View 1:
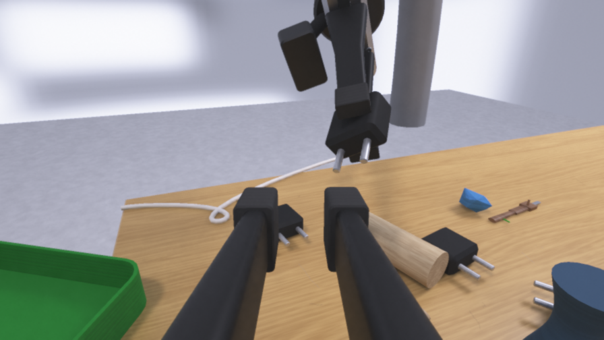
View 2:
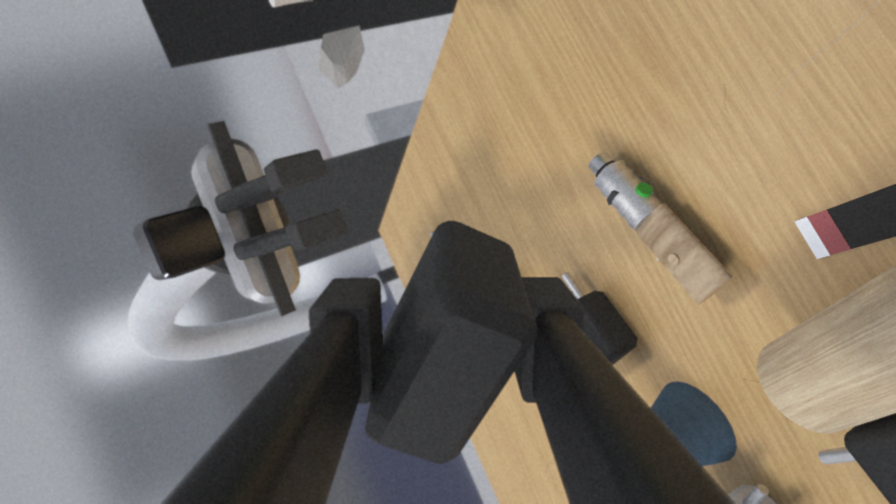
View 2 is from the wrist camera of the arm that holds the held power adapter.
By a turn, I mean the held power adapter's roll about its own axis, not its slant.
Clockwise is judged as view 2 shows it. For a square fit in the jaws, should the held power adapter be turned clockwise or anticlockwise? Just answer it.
Anticlockwise
